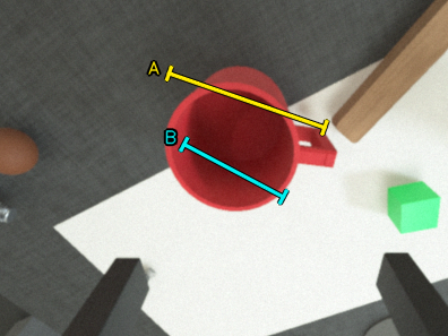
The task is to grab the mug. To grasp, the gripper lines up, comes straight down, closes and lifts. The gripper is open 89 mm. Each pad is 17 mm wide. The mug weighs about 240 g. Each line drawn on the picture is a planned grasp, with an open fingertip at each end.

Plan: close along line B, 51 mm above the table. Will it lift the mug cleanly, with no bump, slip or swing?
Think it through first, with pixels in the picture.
Open fingertips: [184, 144] and [283, 196]
Way in: a finger hits the mug at [169, 165].
Answer: No
